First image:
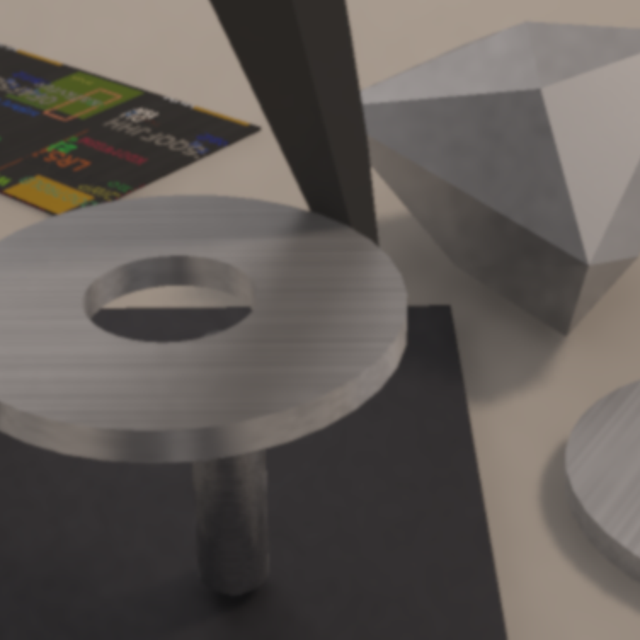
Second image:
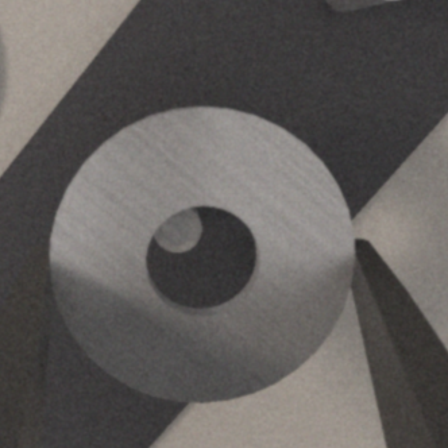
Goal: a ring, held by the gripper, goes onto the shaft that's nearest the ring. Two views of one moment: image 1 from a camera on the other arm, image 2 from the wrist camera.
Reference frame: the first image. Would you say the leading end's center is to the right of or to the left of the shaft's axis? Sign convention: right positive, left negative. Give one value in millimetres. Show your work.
Leading end at [172, 328], shaft at [223, 341]
Gap along the axis ≈ 1.4 mm
Pushed straight on, it lands at [172, 339]
Its miss has a component of 50.3 px left
Scale that way ≈ 8.79 px/mm
Offset = 50.3 / 8.79 = 5.7 mm
=> -5.7
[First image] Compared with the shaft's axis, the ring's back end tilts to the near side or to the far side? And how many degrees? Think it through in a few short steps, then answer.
Leading end at [172, 328]
10 mm back along its center line: [167, 250]
If it were straight, that would be at [167, 250]
The difference has a component of 0.0 px to the near side
At about 4.2 px/mm, that's 0.0 / 4.2 = 0.0 mm
Its back end leans asin(0.0 / 10) = 0° that way
=> 0°
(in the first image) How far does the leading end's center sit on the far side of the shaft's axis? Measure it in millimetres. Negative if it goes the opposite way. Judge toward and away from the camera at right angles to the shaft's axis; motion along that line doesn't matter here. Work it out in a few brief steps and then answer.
The first image: leading end at [172, 328], shaft at [223, 341]
The second image: leading end at [201, 255], shaft at [177, 231]
Let g be the gap along the axis, d the offset away from the first image's camera, and s the offset to the right in the first image
s ≈ -5.7 mm
In the first image it looks 1.7 mm out along the axis: 0.86 g + 0.52 d + 0.01 s = 1.7
In the second image it looks 3.2 mm across the axis (right is positive): -0.71 d - 0.7 s = 3.2
Solving: g = 1.4 mm, d = 1.1 mm
=> 1.1
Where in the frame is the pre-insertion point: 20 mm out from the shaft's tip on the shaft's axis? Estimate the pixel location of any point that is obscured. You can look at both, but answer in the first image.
[216, 182]
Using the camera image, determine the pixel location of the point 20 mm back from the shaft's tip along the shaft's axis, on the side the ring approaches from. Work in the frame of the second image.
[183, 261]
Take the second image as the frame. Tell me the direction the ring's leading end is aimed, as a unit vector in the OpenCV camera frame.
[-0.03, -0.21, 0.98]
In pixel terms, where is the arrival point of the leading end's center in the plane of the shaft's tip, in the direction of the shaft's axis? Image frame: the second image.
[200, 253]
